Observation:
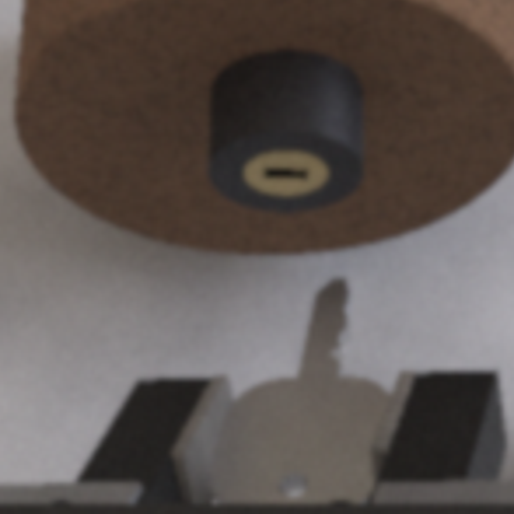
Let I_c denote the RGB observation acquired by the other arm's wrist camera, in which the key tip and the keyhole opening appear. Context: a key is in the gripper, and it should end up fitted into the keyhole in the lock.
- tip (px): (341, 284)
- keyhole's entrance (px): (286, 173)
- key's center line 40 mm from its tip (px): (296, 492)
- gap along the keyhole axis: 11 mm
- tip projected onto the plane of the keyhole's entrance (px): (340, 221)
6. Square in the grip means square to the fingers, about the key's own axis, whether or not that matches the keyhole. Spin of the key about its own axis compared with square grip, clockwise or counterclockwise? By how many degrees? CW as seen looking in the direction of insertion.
Can't tell exactly from this view: probably between 13° clockwise and 24° counterclockwise. I'd look again from closer, or from another side.
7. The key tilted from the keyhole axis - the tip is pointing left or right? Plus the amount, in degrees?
right, 9°
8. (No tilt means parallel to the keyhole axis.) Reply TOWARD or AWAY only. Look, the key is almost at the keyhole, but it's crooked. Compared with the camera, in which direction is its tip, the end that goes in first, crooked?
AWAY
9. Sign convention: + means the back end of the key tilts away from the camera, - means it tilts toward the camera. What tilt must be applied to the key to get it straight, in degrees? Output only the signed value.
+16
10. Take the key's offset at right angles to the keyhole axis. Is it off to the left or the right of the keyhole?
right
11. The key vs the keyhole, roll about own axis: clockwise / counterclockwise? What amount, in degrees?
Unclear from this view: somewhere between 13° counterclockwise and 50° counterclockwise. I'd look again from closer, or from another side.
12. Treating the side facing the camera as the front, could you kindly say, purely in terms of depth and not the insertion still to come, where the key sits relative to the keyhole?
Behind it
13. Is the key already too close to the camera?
No
